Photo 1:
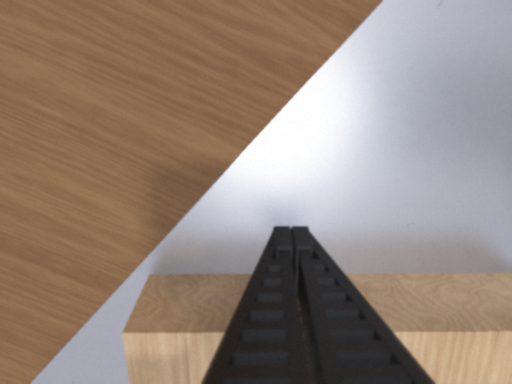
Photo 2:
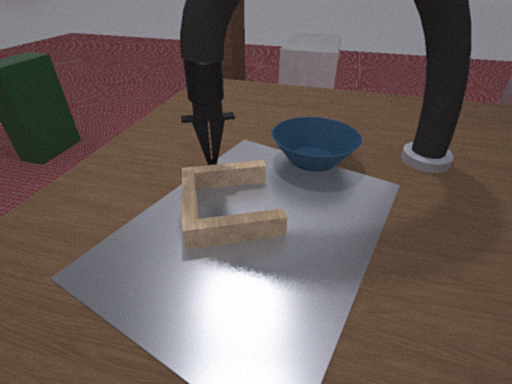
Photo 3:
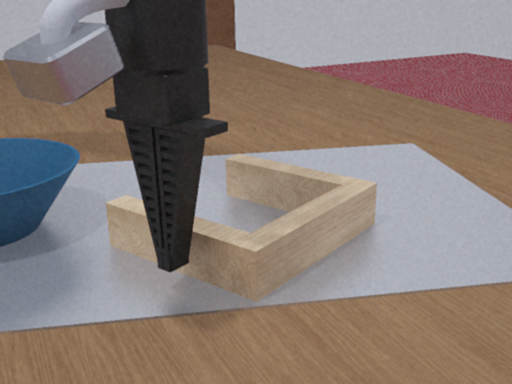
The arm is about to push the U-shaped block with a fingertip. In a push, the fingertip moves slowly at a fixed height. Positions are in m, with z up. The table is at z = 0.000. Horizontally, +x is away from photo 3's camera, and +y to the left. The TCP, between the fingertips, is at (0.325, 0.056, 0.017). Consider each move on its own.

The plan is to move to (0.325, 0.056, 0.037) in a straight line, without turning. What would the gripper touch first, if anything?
Nothing

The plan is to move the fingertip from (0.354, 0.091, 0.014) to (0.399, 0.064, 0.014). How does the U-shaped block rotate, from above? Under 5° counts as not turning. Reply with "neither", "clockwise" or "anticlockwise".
clockwise

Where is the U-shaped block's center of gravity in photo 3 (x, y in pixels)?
(264, 218)
